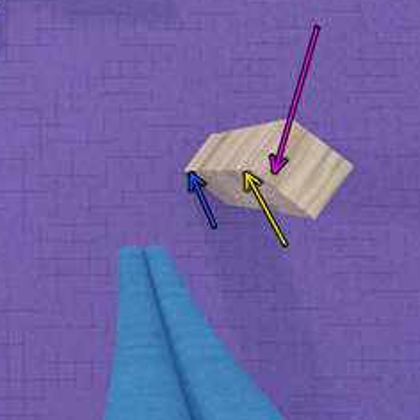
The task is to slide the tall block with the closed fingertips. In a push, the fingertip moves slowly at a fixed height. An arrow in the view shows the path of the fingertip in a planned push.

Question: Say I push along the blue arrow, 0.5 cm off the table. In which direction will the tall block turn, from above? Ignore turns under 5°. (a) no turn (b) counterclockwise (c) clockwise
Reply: c
